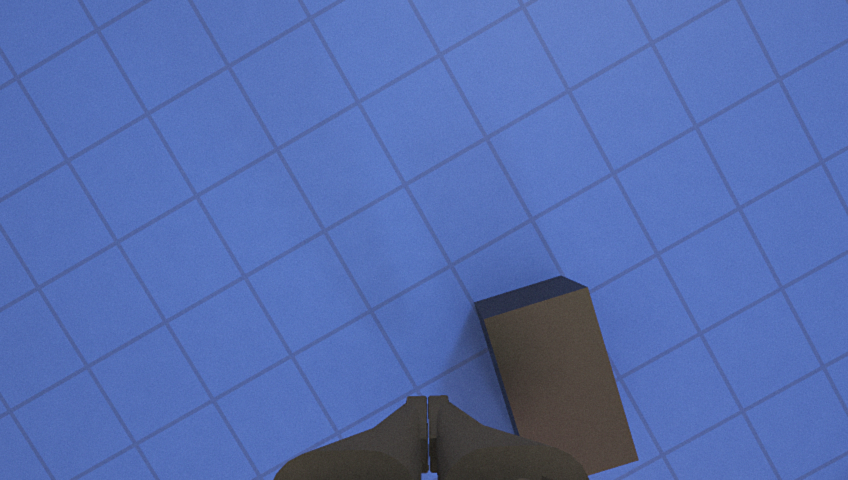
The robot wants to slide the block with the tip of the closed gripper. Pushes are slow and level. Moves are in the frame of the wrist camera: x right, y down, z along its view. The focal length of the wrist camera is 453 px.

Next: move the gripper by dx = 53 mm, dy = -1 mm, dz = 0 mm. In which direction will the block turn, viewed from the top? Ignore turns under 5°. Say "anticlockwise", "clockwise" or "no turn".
anticlockwise

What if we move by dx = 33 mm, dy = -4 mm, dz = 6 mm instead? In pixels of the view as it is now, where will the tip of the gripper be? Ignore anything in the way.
(524, 391)

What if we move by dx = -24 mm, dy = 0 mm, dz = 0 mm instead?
(356, 410)
